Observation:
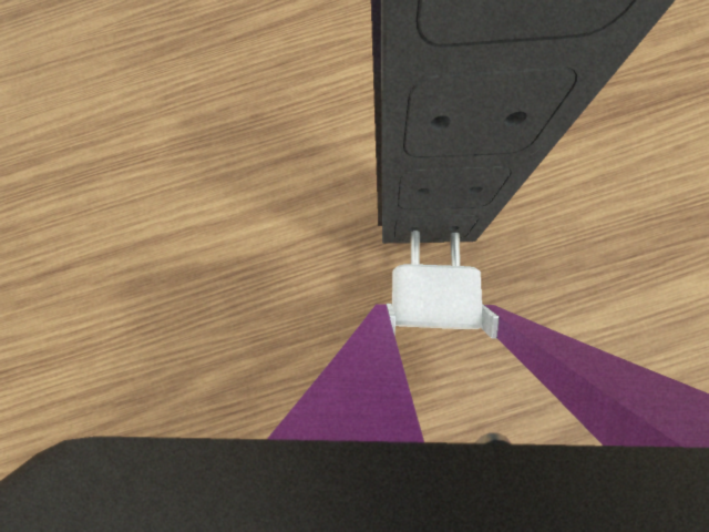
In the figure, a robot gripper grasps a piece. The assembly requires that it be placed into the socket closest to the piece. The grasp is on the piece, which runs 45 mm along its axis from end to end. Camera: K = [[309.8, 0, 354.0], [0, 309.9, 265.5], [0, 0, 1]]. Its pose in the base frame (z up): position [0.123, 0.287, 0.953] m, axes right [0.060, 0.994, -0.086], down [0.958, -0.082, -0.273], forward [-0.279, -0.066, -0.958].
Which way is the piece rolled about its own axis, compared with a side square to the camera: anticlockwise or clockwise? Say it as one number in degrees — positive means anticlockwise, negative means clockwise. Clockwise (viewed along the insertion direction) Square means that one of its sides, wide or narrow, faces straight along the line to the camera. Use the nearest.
-13
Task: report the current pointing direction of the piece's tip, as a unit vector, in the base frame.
[-0.99, 0.11, 0.04]
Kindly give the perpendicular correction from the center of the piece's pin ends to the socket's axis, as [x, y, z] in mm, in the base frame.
[0.0, -0.7, 1.0]
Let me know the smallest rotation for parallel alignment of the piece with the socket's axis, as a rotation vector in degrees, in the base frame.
[0, -2, 2]
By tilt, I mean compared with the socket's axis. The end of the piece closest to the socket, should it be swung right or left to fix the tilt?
It should be swung left.
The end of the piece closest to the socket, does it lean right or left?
It leans right.
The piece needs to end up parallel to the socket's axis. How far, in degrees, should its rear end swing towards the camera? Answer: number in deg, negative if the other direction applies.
2
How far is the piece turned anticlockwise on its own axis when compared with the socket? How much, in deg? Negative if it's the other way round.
-4
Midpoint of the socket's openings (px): (433,228)
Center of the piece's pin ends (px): (434,232)
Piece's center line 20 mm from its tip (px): (435,272)
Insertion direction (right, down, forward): [0.01, -0.96, 0.27]
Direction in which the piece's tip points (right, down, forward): [0.05, -0.97, 0.24]
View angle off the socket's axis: 68 deg
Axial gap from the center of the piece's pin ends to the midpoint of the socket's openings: 2 mm
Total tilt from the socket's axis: 3 deg
